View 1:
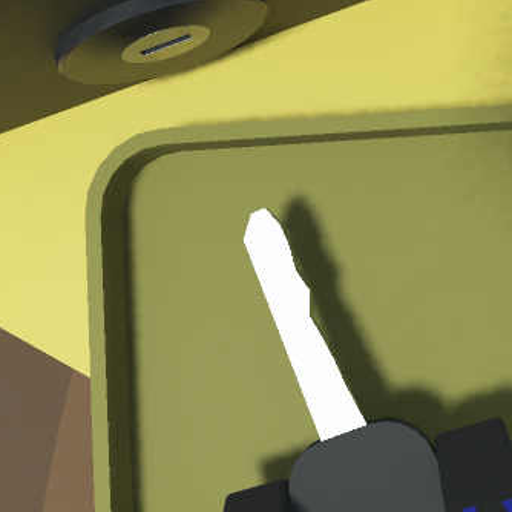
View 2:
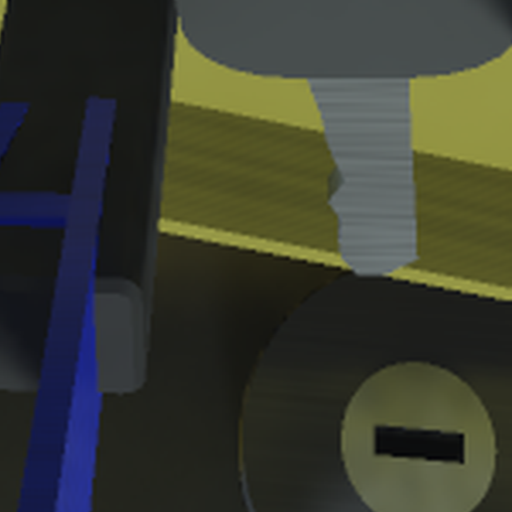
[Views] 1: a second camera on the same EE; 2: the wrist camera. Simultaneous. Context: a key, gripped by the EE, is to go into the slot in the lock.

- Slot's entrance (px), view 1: [166, 44]
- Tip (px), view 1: [259, 211]
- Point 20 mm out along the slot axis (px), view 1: [208, 177]
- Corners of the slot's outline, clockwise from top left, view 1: [139, 51], [188, 33], [193, 37], [144, 55]
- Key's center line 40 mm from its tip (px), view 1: [363, 477]
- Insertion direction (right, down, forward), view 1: [-0.31, -0.95, 0.09]
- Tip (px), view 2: [371, 262]
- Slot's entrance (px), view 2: [418, 444]
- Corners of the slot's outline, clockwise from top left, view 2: [374, 424], [463, 433], [463, 463], [373, 455]
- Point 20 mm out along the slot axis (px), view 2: [429, 358]
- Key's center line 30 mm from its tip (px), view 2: [356, 80]
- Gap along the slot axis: 26.4 mm
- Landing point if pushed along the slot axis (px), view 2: [364, 384]
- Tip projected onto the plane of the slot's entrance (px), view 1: [204, 40]

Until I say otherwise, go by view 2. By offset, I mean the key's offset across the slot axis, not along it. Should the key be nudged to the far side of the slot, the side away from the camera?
No

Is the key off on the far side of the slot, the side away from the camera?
Yes

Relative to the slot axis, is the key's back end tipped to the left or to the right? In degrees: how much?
Left, 3 degrees

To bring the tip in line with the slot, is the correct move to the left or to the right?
Right

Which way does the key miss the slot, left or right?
left

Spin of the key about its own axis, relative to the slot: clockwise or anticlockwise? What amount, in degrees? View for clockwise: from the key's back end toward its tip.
Anticlockwise, 3 degrees

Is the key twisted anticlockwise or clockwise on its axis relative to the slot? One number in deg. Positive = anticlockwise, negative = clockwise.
3

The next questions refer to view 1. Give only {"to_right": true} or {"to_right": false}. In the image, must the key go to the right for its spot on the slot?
{"to_right": false}

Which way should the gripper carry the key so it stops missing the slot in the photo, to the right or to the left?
It should carry it to the left.
